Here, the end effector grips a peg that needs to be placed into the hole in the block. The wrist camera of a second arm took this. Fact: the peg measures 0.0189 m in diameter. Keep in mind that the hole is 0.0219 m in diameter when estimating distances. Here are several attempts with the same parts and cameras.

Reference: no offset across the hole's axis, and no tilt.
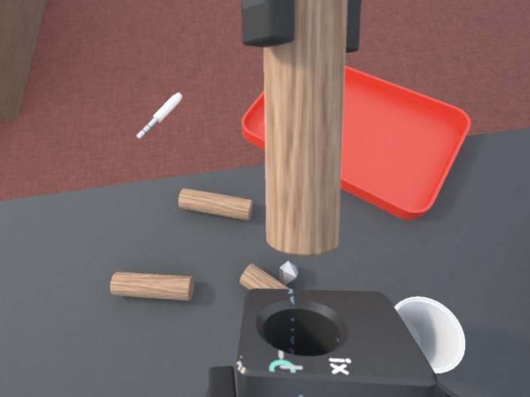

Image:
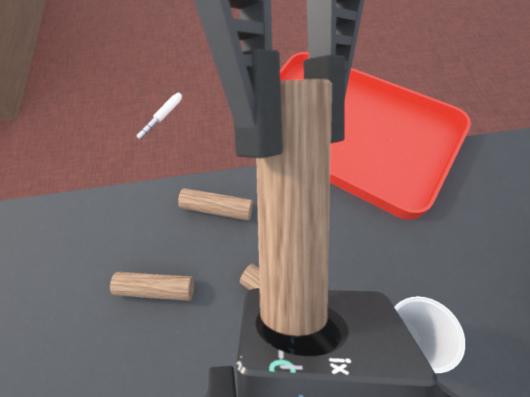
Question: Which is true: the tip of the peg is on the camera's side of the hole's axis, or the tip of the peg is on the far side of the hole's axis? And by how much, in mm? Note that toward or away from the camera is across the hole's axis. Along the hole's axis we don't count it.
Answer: 1.5 mm to the far side
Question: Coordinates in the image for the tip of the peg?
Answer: (293, 317)
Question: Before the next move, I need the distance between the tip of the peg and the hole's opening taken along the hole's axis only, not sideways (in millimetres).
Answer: 1.2

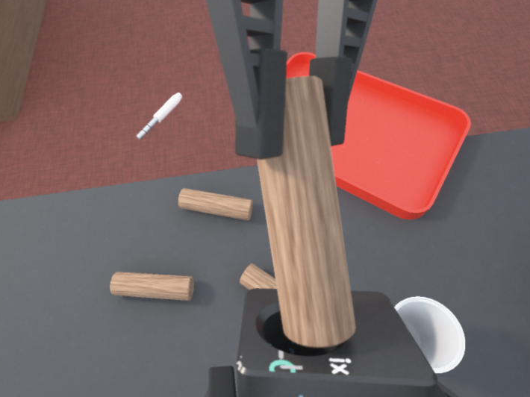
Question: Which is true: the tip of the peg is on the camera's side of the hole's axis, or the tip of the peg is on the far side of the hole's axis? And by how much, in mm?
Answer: 4.0 mm to the camera's side
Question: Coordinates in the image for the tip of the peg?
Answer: (318, 329)
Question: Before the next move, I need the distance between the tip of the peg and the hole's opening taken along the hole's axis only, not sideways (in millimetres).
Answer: 1.7

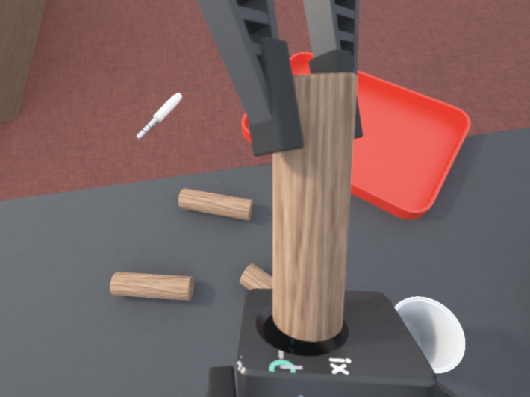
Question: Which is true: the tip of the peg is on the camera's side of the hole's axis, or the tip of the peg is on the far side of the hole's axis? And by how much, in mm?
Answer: 1.1 mm to the camera's side
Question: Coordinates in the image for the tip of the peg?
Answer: (306, 320)
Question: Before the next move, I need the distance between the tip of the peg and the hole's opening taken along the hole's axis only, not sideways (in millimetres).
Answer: 2.2

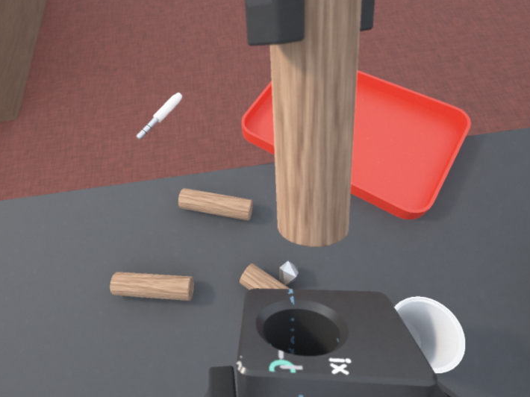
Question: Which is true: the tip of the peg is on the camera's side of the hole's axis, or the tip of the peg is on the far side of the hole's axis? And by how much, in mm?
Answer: 4.1 mm to the far side
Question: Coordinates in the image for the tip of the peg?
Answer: (312, 229)
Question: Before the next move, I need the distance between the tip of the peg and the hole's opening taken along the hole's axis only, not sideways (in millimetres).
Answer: 27.5

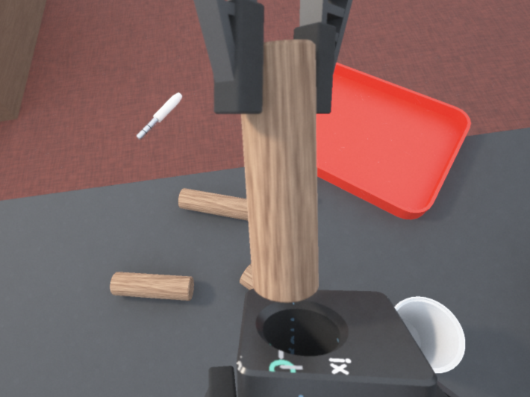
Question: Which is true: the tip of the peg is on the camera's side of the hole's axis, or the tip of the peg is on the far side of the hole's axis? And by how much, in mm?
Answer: 3.5 mm to the far side
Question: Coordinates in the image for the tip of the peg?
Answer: (285, 285)
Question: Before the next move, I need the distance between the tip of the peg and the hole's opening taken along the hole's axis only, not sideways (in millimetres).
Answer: 10.0

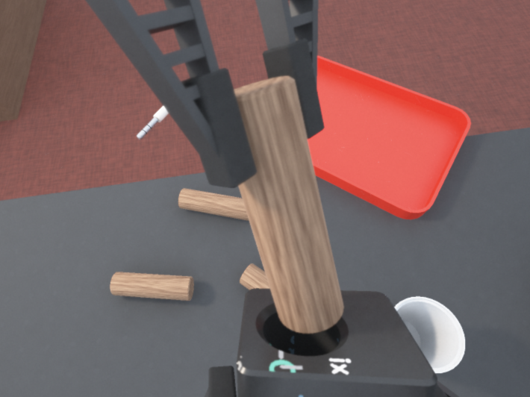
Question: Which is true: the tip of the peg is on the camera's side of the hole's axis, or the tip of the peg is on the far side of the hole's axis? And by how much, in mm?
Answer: 3.7 mm to the far side
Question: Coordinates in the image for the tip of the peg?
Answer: (310, 309)
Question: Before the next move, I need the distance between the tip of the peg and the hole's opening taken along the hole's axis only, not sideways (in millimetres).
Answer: 2.6

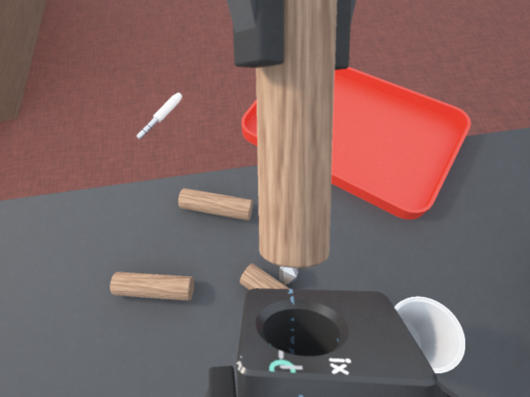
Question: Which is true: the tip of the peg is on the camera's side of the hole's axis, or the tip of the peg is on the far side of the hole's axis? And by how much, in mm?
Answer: 1.6 mm to the far side
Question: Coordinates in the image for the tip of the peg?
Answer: (293, 253)
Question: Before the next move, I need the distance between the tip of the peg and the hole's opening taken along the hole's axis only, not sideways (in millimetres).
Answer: 20.9
